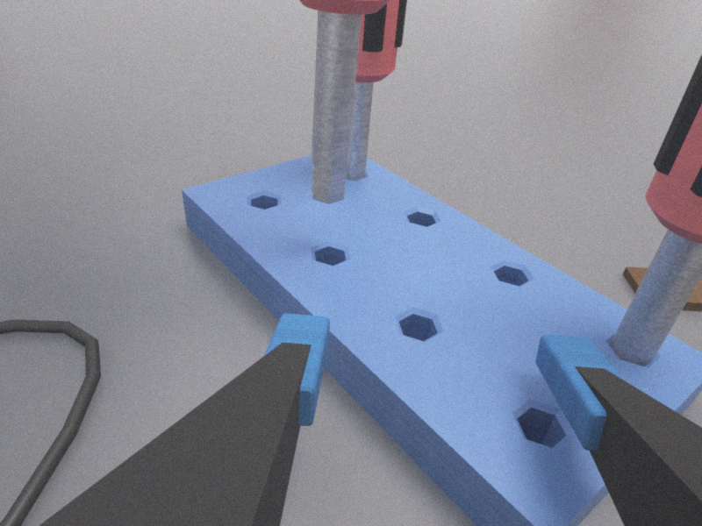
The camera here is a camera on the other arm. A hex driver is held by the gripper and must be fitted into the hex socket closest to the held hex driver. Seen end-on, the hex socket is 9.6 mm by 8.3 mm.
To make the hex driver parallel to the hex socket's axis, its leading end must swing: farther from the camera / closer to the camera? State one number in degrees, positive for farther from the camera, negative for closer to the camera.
1.3
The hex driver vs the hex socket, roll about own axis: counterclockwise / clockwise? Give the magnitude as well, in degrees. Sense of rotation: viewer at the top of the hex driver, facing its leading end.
2.4° clockwise
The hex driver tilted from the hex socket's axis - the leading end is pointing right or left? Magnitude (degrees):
1.3° left
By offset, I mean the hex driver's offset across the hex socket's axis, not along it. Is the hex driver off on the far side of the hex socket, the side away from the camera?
Yes
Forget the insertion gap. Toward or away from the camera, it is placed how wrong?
Too far away from the camera
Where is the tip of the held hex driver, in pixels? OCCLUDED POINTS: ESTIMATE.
(327, 196)
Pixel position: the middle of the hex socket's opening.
(330, 252)
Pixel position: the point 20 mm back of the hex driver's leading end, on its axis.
(332, 121)
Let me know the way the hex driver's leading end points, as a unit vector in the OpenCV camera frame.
[-0.09, 0.81, 0.58]
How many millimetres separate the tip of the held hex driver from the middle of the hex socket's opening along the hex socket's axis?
16.4 mm
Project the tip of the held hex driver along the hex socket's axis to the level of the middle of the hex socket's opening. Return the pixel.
(325, 248)
